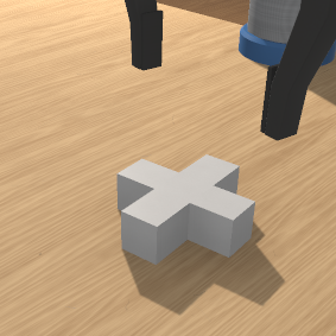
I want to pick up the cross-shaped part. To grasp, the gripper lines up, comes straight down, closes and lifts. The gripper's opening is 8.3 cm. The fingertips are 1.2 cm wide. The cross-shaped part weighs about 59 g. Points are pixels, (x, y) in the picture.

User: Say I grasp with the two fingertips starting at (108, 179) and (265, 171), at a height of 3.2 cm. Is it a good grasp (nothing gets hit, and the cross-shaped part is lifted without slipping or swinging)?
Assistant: No.
